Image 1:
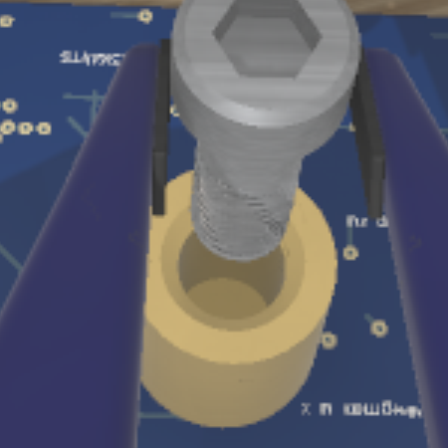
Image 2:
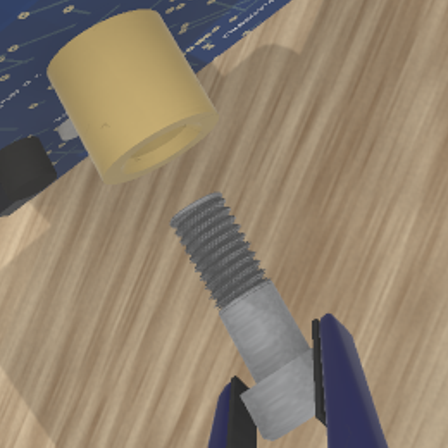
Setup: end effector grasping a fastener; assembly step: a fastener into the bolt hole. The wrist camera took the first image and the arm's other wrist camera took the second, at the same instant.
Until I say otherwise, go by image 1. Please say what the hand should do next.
It's lined up and straight, so guide it straight in.
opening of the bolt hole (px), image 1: [233, 259]
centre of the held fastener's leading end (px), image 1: [239, 215]
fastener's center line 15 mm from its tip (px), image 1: [252, 129]
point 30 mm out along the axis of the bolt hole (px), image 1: [258, 89]
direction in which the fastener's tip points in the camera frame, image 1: [-0.06, 0.61, 0.79]
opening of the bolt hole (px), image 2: [162, 148]
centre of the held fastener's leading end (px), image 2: [195, 207]
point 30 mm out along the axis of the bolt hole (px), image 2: [278, 356]
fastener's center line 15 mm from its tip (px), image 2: [253, 311]
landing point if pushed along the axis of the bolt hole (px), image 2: [162, 148]
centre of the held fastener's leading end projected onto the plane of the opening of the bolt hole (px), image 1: [233, 259]
